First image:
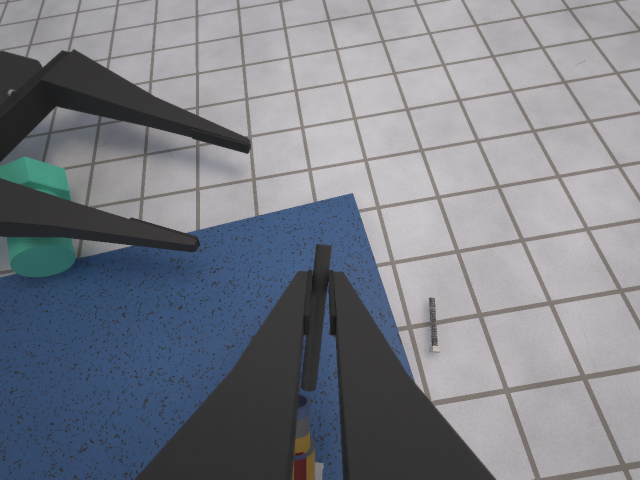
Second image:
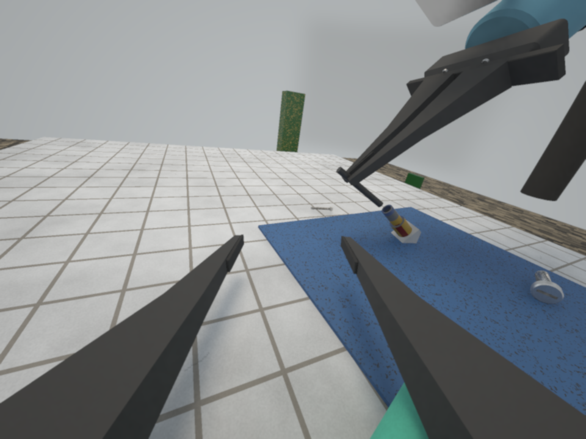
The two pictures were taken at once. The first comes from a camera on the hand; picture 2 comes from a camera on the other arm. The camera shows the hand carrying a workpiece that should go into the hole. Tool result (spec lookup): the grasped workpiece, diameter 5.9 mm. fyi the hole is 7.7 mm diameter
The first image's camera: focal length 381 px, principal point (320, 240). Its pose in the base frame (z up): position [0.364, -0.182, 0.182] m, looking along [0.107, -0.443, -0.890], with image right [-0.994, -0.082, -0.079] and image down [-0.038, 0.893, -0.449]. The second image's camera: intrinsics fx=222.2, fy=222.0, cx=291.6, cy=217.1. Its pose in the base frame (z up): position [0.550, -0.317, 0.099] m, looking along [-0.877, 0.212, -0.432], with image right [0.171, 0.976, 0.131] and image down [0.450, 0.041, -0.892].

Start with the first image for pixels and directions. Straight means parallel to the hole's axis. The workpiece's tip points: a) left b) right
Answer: a
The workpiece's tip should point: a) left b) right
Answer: b
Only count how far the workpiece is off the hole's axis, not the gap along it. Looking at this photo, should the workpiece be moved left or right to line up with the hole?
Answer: It should be moved left.
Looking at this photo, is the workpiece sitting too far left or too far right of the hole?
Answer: It's sitting too far right.
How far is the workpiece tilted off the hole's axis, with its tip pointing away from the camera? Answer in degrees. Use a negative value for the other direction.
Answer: -7.7
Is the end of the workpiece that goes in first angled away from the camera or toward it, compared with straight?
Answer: toward
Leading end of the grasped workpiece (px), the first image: (308, 387)
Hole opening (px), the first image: (296, 401)
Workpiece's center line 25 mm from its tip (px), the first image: (315, 322)
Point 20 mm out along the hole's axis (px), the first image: (296, 352)
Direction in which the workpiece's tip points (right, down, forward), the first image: [-0.11, 0.99, 0.08]
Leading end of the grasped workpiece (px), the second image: (380, 204)
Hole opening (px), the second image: (386, 208)
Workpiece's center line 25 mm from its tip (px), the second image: (361, 189)
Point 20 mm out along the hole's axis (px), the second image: (375, 194)
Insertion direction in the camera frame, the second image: [0.67, 0.60, 0.44]
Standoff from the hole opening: 5 mm
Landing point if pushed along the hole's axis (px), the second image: (383, 208)
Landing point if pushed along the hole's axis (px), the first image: (308, 399)
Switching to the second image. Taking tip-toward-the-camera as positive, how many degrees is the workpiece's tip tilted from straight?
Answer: 3.2 degrees
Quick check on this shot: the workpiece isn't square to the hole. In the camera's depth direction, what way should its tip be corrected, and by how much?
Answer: Away from the camera, 3.2°
